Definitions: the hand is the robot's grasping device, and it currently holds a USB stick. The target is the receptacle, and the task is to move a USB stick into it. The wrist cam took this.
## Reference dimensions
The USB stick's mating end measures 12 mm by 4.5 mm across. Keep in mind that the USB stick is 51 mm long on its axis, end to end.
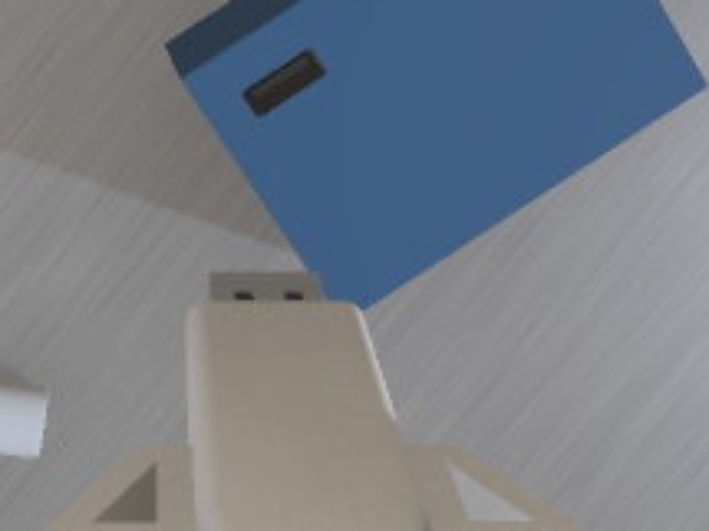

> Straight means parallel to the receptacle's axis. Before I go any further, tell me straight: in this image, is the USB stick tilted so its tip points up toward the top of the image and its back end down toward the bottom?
Yes
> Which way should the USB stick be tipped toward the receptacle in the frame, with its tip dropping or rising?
dropping
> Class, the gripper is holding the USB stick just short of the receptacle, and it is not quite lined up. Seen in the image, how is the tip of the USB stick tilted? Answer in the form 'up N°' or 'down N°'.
up 6°
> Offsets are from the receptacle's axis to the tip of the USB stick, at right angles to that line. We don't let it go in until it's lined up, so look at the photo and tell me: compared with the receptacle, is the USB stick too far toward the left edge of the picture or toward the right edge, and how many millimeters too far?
Toward the left edge, 10.7 mm
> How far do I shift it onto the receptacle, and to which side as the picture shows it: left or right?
10.7 mm to the right
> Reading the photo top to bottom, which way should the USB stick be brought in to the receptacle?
Toward the top
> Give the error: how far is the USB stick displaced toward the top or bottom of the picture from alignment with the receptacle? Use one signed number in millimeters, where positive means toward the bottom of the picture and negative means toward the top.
+13.2 mm
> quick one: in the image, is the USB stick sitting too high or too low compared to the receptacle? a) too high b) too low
b
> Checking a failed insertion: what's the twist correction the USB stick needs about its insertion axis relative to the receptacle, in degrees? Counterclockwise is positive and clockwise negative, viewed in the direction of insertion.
33°
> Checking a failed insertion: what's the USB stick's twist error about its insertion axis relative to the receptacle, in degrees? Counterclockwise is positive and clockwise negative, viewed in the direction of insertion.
-33°
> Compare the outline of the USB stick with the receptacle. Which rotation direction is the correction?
Counterclockwise
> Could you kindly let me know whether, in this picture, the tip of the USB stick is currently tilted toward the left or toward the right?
The tip is tilted toward the right.
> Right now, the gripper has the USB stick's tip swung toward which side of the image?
Right
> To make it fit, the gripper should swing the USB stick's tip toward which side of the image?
Left
